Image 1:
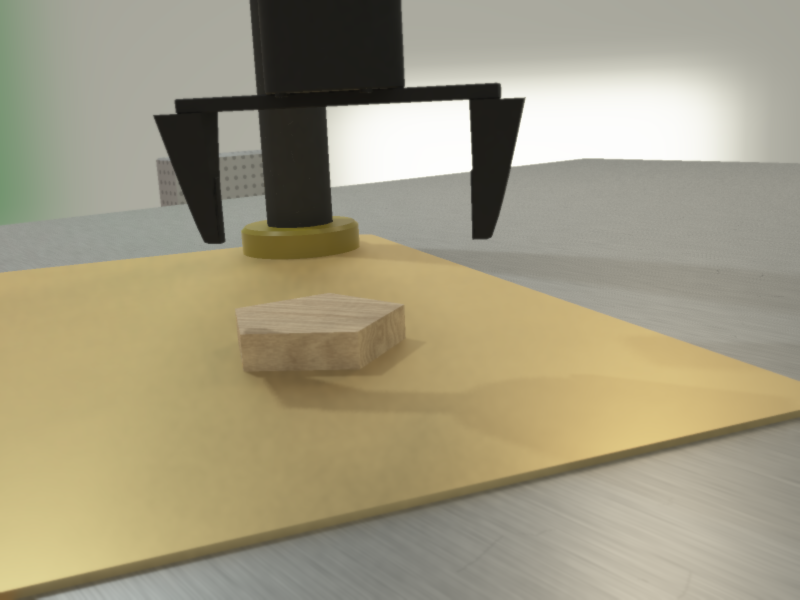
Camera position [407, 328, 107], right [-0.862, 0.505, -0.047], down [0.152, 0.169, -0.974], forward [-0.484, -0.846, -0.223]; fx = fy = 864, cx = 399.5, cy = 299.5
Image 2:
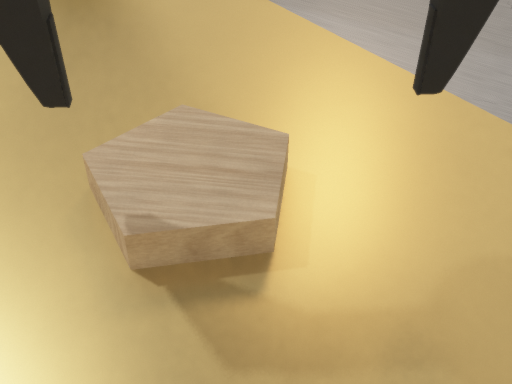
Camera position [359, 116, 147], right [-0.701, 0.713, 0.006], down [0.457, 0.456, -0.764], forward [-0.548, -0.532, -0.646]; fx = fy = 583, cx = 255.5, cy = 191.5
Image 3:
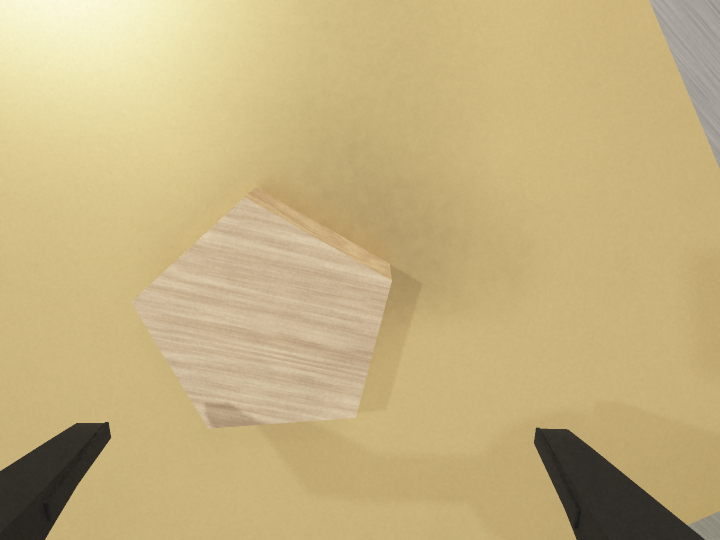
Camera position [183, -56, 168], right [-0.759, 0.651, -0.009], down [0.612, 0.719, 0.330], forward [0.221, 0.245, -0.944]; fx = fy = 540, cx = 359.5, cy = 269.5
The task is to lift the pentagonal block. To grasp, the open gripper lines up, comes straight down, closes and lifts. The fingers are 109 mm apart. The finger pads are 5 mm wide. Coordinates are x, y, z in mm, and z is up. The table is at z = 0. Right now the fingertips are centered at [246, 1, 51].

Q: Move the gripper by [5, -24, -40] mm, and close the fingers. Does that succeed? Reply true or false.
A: true
